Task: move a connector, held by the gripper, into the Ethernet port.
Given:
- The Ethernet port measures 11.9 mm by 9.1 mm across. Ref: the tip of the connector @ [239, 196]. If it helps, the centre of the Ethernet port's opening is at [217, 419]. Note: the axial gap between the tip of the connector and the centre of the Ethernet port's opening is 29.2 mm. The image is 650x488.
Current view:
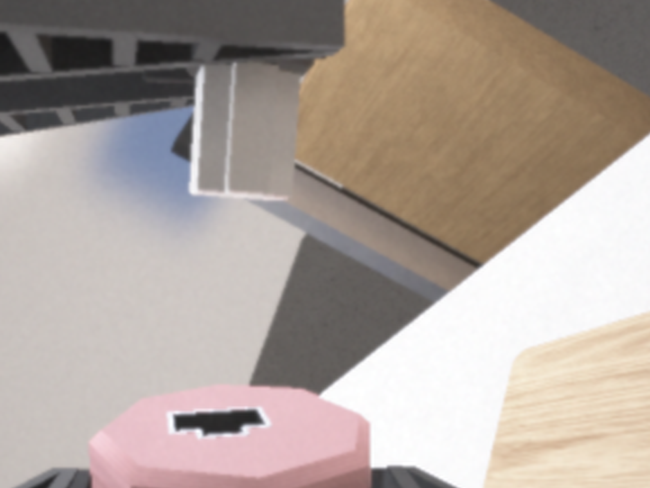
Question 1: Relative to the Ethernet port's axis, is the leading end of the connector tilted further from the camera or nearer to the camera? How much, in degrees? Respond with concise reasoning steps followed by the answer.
If it were straight, the connector would be seen about 91° from end-on
It's seen about 94° from end-on
Its rear end leans 94 - 91 = 3° further from the camera, so its leading end points nearer to the camera
Answer: nearer, 3 deg
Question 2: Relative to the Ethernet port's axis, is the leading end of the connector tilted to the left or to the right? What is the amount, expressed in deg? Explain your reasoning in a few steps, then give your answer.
Leading end at [239, 196]
10 mm back along its center line: [244, 114]
If it were straight, that would be at [238, 113]
The difference has a component of 6.7 px to the right
At about 8.17 px/mm, that's 6.7 / 8.17 = 0.8 mm
Its rear end leans asin(0.8 / 10) = 5° that way, so its leading end points to the left
Answer: left, 5 deg
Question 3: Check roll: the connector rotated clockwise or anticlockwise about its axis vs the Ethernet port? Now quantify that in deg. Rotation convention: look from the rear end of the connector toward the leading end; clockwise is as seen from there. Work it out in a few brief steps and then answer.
Across its leading end, its midline runs from [193, 192] to [284, 199]
Matched to the Ethernet port, that would run from [192, 192] to [285, 199]
So it's rolled about 2° anticlockwise
Answer: anticlockwise, 2 deg
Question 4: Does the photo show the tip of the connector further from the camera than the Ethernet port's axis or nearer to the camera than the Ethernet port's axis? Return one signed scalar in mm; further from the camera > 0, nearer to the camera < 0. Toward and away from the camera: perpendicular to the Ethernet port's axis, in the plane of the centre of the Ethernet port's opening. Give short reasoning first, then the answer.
Leading end at [239, 196], Ethernet port at [217, 419]
Gap along the axis ≈ 29.2 mm
Pushed straight in, it lands at [243, 424]
Its miss has a component of 5.2 px nearer to the camera
Scale that way ≈ 2.66 px/mm
Offset = 5.2 / 2.66 = 2.0 mm
Answer: -2.0
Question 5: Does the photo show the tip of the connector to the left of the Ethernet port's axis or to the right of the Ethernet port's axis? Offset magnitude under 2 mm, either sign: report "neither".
right
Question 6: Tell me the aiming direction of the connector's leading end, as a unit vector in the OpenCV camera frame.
[-0.07, 1.00, 0.07]
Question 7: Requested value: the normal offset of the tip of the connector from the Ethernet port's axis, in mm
3.8 mm
